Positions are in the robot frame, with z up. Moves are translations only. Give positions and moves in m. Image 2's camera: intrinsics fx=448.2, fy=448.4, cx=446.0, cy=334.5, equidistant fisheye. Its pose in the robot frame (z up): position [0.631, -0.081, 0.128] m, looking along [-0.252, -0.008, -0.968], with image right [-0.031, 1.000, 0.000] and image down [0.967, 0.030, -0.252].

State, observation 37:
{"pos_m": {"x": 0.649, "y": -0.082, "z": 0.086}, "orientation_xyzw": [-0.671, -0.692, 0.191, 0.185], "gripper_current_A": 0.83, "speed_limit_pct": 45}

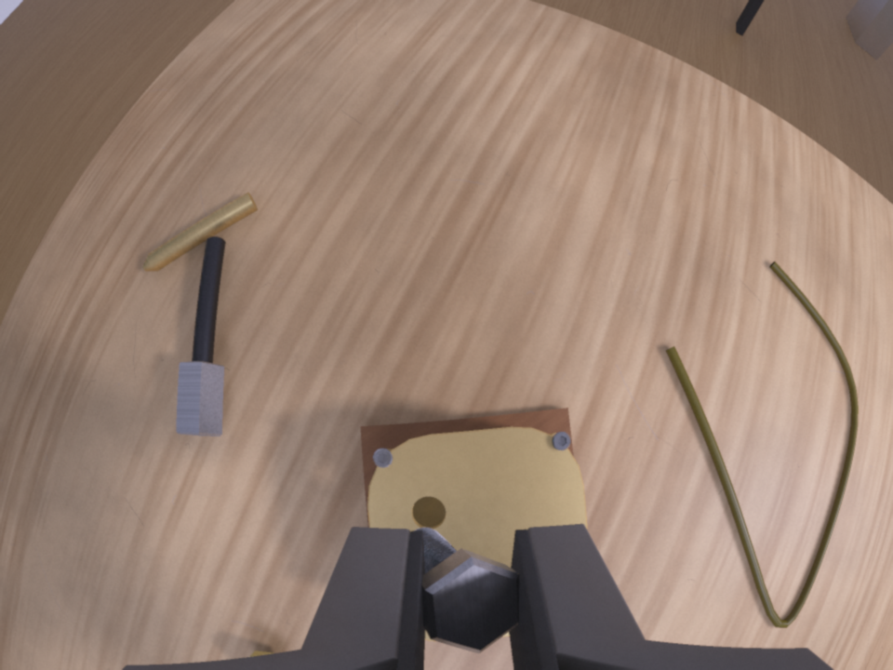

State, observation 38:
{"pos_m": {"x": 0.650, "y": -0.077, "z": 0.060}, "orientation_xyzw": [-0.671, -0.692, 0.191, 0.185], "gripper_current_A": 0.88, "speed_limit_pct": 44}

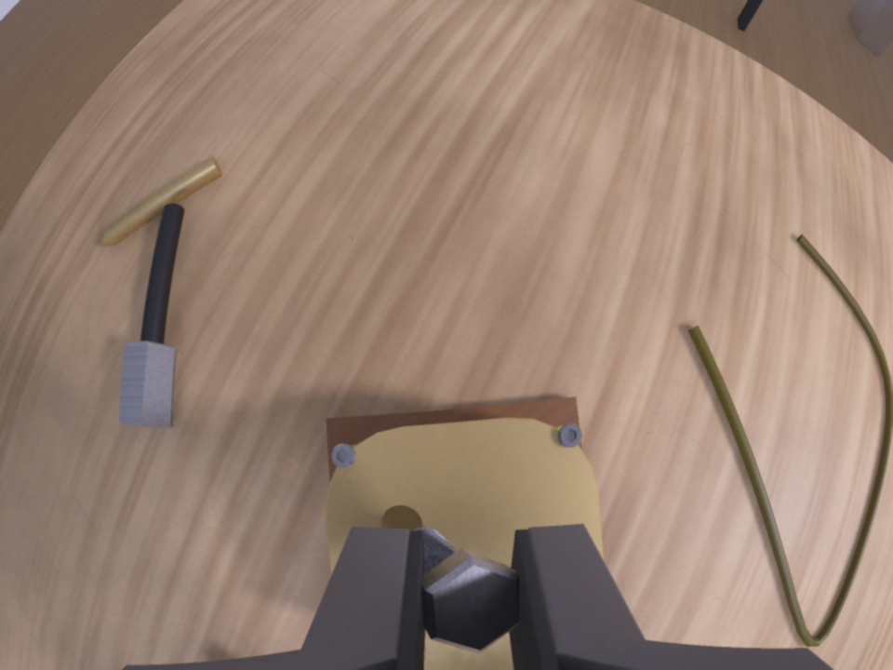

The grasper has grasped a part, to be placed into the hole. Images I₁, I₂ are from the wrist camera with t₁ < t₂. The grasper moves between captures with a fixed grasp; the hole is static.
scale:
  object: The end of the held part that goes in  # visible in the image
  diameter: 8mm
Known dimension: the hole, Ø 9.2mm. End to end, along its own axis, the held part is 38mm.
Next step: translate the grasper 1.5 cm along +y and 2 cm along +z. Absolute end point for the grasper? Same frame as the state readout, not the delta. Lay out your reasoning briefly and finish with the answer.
Now at {"x": 0.650, "y": -0.077, "z": 0.060}
Move by {"x": 0.000, "y": 0.015, "z": 0.020}
x: 0.650 + 0.000 = 0.650
y: -0.077 + 0.015 = -0.062
z: 0.060 + 0.020 = 0.080
So: {"x": 0.650, "y": -0.062, "z": 0.080}
